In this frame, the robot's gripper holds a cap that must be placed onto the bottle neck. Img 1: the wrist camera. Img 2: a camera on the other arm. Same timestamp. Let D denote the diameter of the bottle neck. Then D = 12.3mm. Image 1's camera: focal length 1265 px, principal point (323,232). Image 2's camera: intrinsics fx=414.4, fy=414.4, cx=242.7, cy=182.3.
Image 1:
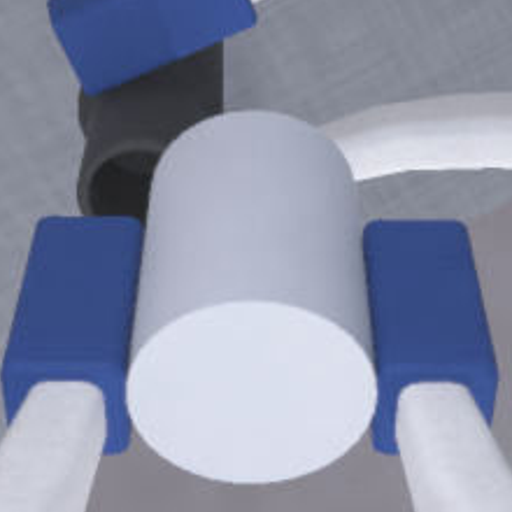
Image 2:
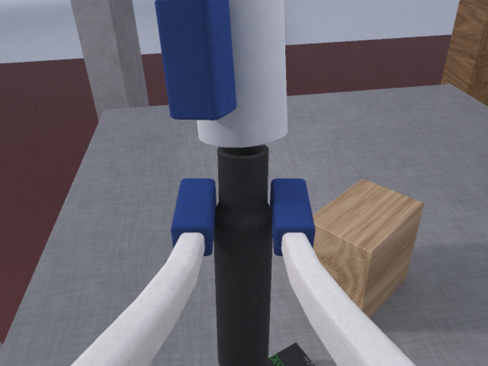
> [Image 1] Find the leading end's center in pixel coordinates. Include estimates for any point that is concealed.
(254,196)
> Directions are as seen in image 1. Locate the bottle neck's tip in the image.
(141,196)
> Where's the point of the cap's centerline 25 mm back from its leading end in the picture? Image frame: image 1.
(252,392)
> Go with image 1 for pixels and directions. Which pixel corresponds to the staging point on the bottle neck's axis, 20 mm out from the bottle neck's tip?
(127,319)
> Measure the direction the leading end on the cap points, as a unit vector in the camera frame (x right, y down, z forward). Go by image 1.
[-0.04, -0.60, 0.80]
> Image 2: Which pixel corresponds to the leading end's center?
(243,134)
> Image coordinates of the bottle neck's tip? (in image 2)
(243,148)
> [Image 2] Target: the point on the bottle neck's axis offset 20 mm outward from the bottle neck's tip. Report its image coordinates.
(243,61)
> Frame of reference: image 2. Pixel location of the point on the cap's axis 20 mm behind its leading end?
(235,31)
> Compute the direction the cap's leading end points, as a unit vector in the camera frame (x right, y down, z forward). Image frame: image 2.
[0.07, 0.93, 0.37]
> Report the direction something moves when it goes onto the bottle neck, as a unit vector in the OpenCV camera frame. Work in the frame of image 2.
[0.00, 0.91, 0.42]
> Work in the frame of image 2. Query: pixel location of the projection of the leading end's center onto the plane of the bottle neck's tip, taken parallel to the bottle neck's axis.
(243,166)
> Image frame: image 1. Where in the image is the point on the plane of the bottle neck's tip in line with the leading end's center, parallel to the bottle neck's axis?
(252,158)
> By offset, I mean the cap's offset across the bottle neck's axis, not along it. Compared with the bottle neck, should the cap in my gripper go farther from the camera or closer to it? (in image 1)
It should go farther from the camera.
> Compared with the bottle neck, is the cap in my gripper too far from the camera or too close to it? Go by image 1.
It's too close to the camera.
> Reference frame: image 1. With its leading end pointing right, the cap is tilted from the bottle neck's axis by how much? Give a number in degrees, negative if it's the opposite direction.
1
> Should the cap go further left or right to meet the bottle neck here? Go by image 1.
left
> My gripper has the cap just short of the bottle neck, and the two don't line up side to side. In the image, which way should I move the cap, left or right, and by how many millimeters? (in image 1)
Left, 10.3 mm
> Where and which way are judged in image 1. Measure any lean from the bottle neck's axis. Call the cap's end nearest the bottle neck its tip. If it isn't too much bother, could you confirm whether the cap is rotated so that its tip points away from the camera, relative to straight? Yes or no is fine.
No
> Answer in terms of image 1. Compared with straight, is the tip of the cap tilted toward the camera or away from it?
The tip is tilted 5° toward the camera.
